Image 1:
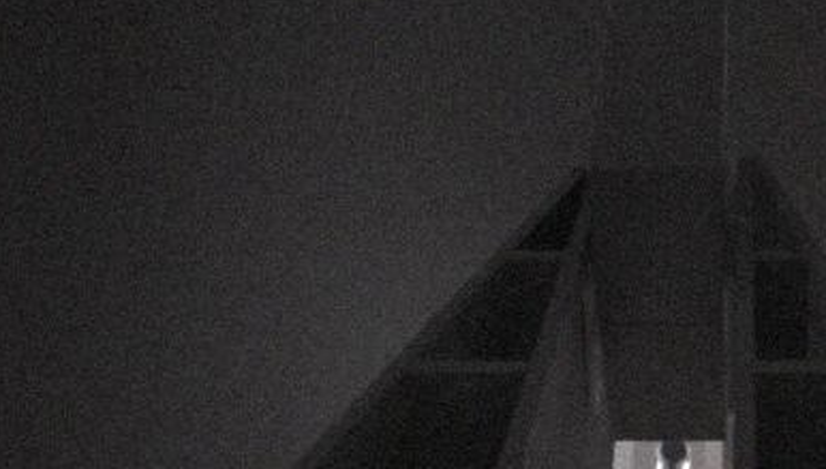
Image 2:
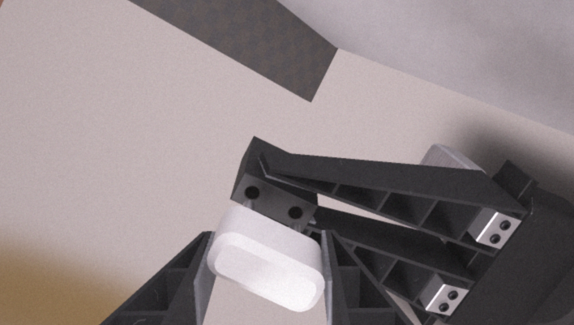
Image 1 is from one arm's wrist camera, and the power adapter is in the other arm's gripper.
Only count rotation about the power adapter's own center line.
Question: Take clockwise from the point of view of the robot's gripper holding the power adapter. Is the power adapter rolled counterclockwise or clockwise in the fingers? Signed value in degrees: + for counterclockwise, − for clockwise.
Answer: -28
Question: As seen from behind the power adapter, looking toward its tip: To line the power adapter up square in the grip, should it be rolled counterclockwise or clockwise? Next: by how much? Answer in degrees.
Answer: Counterclockwise, 28°
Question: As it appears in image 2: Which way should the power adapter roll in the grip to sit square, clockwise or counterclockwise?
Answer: Counterclockwise
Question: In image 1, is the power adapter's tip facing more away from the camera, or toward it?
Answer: Toward
